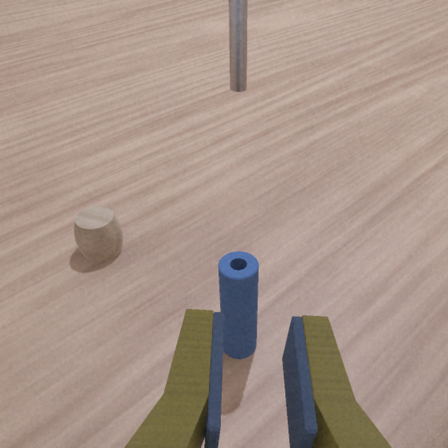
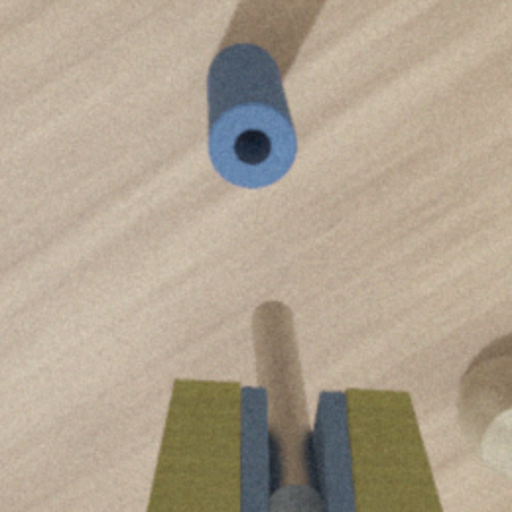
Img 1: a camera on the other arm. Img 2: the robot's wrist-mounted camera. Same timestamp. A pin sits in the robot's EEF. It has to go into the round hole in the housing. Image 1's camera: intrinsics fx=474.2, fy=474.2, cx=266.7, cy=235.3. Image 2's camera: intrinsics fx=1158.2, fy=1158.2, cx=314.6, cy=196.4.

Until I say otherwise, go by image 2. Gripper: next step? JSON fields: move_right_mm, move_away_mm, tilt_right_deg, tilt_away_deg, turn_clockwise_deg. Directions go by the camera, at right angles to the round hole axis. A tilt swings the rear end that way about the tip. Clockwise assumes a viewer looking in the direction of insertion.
{"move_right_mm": 0.4, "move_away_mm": 0.3, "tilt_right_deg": 0, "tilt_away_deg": 0, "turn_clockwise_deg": 0}
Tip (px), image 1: (238, 88)
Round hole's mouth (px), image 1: (238, 264)
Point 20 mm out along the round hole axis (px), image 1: (238, 217)
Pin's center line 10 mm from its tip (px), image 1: (238, 47)
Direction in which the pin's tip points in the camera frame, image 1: [-0.04, 0.76, 0.65]
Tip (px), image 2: (272, 319)
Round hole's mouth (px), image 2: (252, 146)
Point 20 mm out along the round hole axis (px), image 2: (258, 189)
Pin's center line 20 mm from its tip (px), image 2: (284, 420)
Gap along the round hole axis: 61.6 mm
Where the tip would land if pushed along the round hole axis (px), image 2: (250, 145)
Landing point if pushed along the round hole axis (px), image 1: (239, 264)
